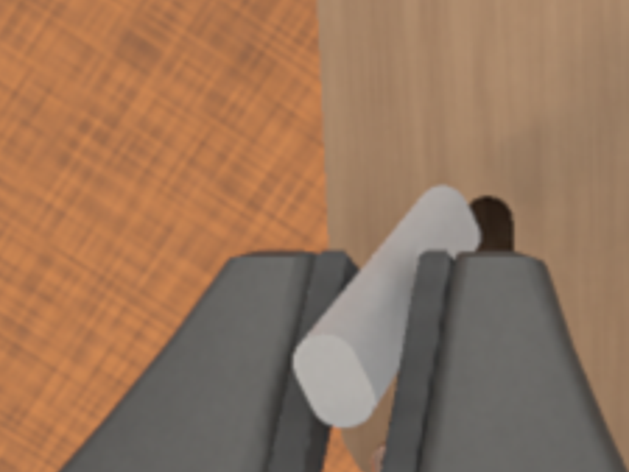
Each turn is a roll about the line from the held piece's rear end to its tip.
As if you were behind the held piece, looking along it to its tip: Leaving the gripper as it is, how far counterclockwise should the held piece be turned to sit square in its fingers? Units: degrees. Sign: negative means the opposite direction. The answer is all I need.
-21
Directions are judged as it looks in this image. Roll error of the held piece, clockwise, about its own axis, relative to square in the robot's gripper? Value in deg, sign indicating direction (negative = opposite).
-21
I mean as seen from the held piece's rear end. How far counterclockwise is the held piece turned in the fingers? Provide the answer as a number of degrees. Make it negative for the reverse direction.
21
